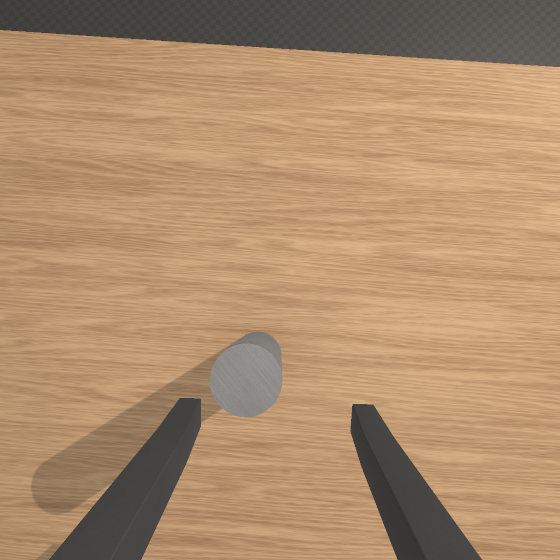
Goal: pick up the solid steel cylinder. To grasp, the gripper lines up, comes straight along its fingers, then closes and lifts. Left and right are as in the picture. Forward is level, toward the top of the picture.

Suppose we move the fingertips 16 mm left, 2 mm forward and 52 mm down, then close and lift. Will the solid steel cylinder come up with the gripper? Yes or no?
Yes

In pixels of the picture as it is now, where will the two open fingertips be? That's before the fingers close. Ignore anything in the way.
(192, 383) and (306, 387)

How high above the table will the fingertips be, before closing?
78 mm

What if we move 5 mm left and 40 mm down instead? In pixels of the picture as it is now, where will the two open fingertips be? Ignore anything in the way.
(207, 391) and (327, 396)

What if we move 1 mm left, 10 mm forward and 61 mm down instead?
(220, 368) and (329, 371)
